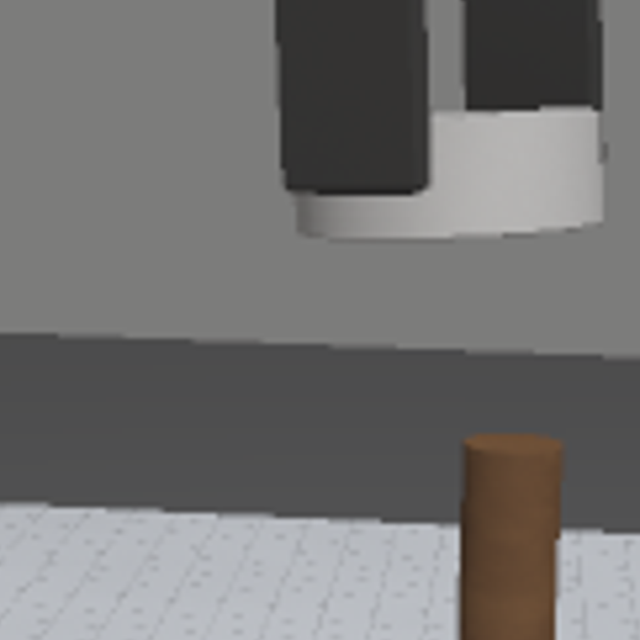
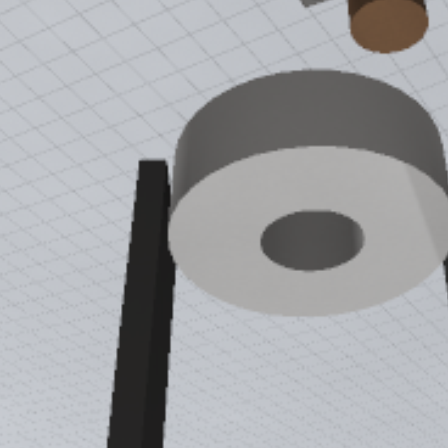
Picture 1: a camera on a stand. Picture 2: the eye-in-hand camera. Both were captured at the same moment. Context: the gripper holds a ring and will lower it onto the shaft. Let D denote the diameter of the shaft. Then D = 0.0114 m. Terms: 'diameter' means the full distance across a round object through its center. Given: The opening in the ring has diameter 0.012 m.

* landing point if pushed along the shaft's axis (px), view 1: x=440, y=459
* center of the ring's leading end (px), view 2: x=309, y=165
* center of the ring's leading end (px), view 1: x=448, y=227
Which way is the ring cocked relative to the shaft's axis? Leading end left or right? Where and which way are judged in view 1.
right
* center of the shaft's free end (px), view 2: x=389, y=26
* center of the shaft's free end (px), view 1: x=513, y=443
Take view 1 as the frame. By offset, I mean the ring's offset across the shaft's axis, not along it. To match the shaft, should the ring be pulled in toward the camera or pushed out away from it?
Pushed out
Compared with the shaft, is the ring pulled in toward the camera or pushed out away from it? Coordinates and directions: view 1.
Pulled in
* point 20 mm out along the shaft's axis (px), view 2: x=404, y=134
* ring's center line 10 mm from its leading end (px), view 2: x=311, y=229
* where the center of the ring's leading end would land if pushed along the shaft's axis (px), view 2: x=302, y=18
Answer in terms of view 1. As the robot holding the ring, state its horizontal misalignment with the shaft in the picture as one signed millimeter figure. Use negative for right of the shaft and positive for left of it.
+8.1 mm
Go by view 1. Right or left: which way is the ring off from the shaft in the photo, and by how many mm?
Left, 8.1 mm
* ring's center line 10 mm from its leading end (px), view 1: x=445, y=134
